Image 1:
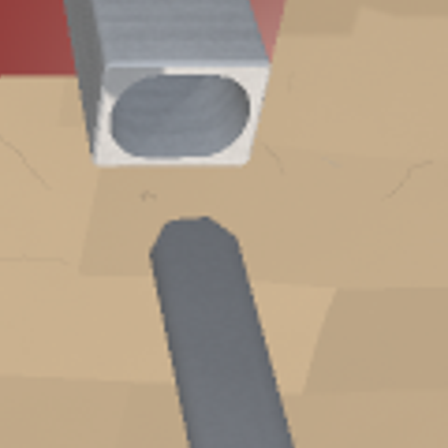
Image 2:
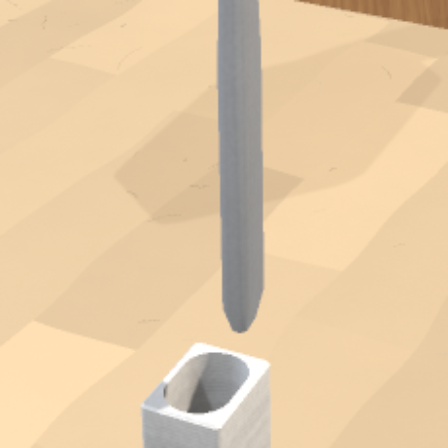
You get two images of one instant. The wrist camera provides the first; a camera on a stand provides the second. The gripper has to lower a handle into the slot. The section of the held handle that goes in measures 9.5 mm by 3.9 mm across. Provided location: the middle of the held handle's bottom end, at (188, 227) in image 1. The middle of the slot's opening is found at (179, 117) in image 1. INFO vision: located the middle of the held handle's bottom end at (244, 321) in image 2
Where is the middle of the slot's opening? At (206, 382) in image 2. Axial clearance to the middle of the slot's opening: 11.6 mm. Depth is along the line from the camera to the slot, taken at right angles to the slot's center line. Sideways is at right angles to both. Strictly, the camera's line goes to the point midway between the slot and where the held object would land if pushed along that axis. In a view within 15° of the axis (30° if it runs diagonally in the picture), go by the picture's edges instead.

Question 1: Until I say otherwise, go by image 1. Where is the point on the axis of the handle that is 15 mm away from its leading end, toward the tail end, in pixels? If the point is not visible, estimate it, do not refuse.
(209, 317)

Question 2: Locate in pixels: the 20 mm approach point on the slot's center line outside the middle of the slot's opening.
(207, 228)

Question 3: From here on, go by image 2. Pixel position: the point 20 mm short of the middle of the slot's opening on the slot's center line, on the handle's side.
(203, 261)

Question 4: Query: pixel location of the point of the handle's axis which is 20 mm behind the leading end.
(241, 195)

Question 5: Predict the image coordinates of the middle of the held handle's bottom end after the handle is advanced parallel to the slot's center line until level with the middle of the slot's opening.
(245, 391)

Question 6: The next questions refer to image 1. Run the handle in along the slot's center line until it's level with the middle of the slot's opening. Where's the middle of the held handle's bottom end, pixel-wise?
(173, 165)

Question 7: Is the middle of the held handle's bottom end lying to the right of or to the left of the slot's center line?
left

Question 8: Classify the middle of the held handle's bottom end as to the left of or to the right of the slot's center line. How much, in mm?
2 mm left

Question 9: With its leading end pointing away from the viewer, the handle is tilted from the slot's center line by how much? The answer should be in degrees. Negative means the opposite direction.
0

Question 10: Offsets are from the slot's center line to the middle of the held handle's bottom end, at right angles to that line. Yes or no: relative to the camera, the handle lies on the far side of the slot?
Yes

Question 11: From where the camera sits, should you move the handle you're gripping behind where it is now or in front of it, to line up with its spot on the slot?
In front
